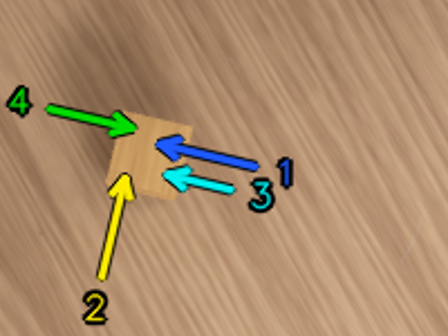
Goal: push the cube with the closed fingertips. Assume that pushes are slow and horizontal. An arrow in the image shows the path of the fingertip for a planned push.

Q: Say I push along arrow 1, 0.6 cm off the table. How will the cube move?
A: It slides, and turns counterclockwise by about 35° (seen from above).
